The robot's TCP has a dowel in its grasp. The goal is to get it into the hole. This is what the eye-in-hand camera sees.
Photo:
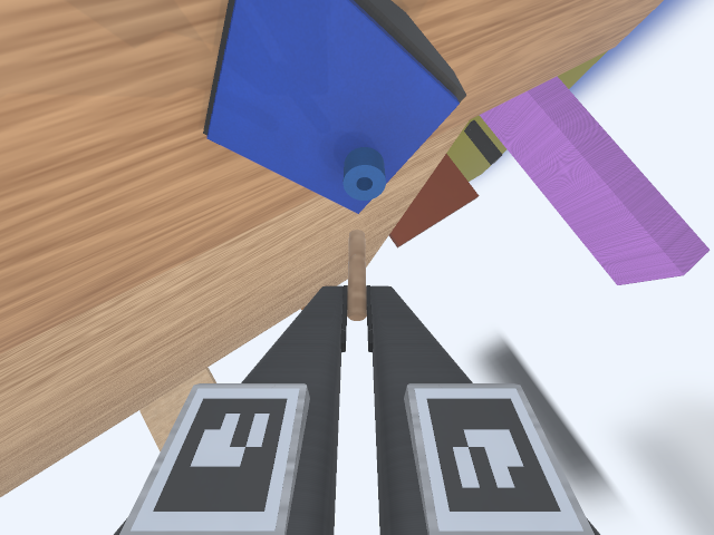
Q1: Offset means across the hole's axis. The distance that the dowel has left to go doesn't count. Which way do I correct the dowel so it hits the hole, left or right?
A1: right

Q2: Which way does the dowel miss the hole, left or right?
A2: left

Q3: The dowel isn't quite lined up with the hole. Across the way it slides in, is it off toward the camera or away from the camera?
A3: away

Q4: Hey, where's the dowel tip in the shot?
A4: [356, 233]

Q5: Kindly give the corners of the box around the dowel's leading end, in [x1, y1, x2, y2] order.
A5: [350, 229, 363, 238]

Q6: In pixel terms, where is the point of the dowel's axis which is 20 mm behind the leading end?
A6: [356, 284]

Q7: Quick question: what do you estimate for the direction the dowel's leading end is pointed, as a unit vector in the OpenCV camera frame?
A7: [0.00, -0.82, 0.57]

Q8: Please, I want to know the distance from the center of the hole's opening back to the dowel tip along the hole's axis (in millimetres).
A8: 23.4

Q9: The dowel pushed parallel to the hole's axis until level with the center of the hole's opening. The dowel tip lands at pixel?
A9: [356, 188]

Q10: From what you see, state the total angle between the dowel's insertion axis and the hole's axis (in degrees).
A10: 0
